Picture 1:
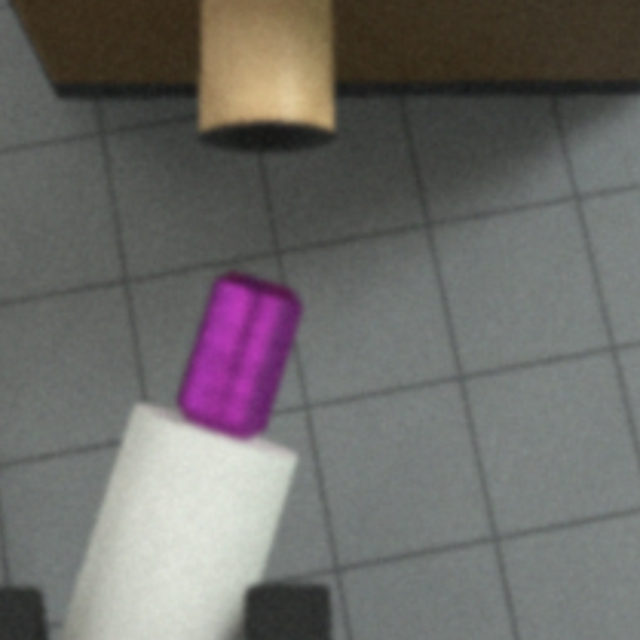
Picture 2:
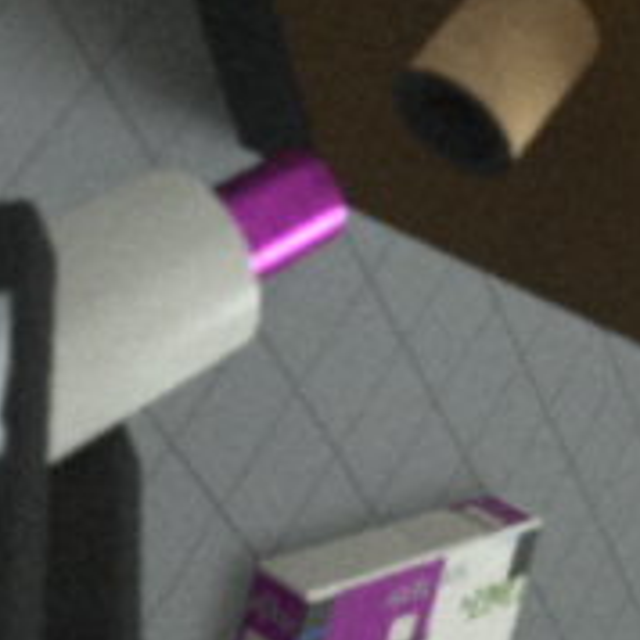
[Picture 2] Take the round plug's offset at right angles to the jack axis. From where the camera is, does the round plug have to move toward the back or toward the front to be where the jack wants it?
front
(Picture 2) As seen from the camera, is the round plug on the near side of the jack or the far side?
far
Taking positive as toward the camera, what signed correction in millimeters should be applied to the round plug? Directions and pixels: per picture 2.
+2.9 mm
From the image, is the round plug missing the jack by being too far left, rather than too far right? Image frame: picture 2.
Yes
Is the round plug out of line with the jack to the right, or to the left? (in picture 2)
left
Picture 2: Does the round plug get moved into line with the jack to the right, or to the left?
right
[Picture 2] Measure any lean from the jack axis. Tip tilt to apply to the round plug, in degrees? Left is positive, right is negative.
+16°
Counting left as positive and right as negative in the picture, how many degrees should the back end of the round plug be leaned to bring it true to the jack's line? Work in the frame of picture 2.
-16°
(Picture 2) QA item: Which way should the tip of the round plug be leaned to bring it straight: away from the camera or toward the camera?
The tip should be leaned 11° toward the camera.
